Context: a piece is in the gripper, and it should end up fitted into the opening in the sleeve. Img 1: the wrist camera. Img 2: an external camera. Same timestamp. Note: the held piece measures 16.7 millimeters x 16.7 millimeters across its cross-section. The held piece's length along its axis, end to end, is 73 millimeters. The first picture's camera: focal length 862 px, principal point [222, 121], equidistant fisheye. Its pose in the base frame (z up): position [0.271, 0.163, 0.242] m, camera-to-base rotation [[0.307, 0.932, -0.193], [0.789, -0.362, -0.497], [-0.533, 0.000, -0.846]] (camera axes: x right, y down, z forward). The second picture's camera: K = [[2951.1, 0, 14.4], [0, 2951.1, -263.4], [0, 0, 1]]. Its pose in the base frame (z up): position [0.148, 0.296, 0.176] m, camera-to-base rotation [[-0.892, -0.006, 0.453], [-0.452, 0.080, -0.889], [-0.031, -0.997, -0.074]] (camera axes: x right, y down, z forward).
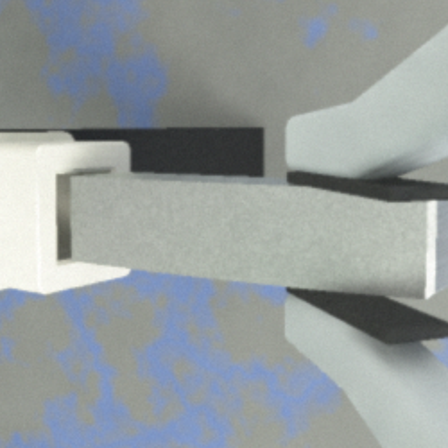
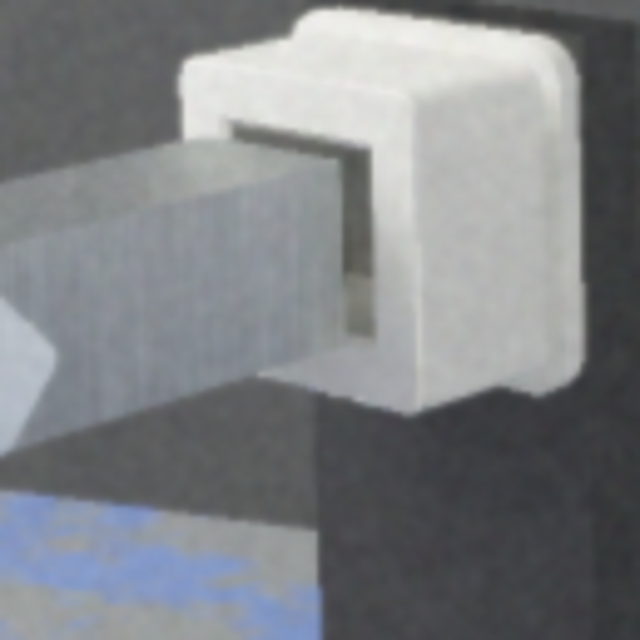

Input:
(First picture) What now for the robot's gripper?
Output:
It's lined up and straight, so guide it straight in.
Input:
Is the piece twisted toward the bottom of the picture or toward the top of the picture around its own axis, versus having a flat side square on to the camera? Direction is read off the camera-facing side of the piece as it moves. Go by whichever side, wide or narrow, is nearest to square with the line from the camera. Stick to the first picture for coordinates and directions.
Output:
down
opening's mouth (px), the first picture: [87, 214]
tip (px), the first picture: [94, 215]
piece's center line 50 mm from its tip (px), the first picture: [318, 231]
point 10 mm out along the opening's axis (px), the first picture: [125, 217]
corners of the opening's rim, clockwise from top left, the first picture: [58, 174], [114, 170], [115, 251], [59, 261]
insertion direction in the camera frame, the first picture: [-0.85, 0.00, 0.53]
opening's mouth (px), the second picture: [295, 231]
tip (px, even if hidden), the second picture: [281, 236]
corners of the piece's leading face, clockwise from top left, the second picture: [221, 146], [339, 168], [343, 329], [225, 301]
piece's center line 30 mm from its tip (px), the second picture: [39, 302]
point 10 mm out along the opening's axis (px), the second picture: [219, 252]
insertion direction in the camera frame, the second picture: [0.74, -0.07, 0.67]
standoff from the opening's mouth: 2 mm
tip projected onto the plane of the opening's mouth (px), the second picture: [295, 232]
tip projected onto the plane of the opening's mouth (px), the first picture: [87, 214]
